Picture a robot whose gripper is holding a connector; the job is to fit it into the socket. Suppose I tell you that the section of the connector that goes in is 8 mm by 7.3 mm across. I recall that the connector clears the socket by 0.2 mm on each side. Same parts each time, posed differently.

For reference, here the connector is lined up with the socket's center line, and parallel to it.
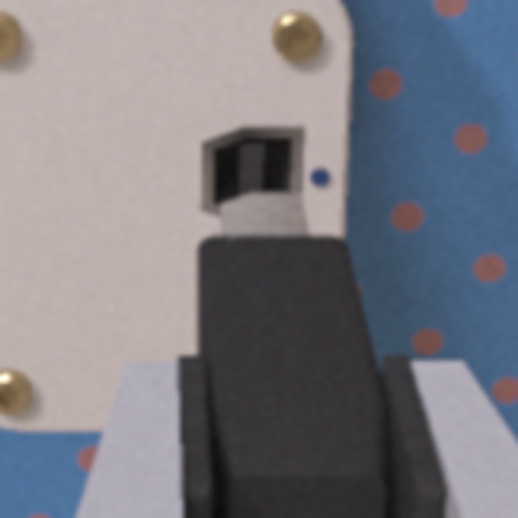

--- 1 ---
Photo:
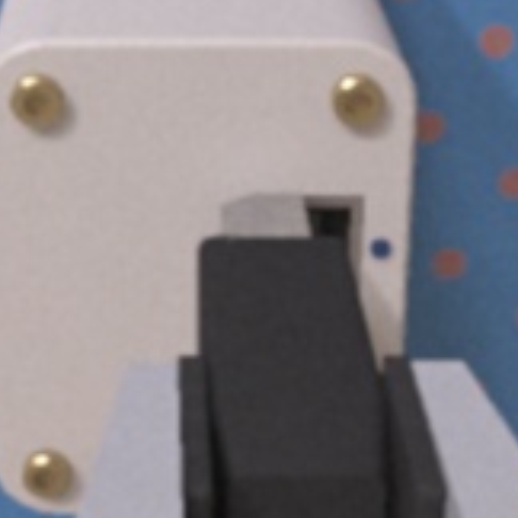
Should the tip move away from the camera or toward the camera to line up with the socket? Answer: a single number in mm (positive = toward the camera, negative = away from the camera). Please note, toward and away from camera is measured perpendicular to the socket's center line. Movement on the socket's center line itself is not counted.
-2.9
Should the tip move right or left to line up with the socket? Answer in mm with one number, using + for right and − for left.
+4.1
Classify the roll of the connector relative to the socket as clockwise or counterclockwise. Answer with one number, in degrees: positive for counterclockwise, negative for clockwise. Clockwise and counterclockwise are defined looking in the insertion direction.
0

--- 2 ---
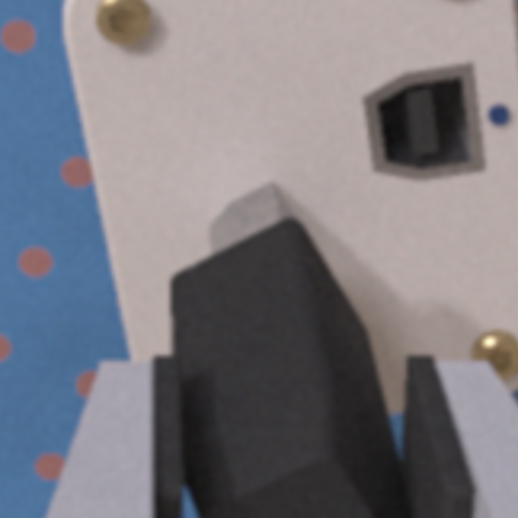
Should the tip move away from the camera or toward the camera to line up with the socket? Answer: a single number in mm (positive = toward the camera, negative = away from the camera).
+6.2
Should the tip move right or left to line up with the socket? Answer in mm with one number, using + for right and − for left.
+16.9
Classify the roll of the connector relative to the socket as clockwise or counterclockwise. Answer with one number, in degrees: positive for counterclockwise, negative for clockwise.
+20

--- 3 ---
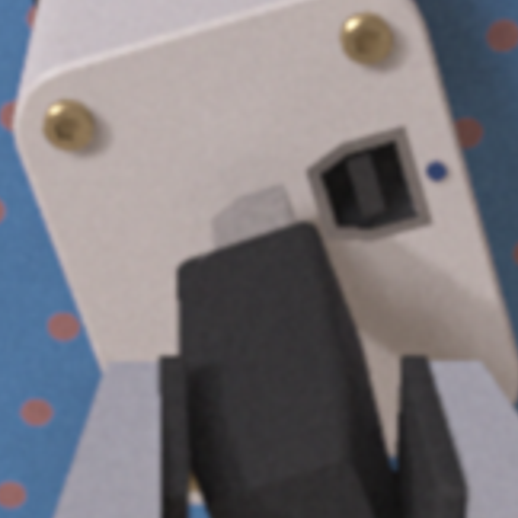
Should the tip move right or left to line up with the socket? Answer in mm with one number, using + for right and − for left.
+10.6
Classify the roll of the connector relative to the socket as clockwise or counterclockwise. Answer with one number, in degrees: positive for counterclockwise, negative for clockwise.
+3
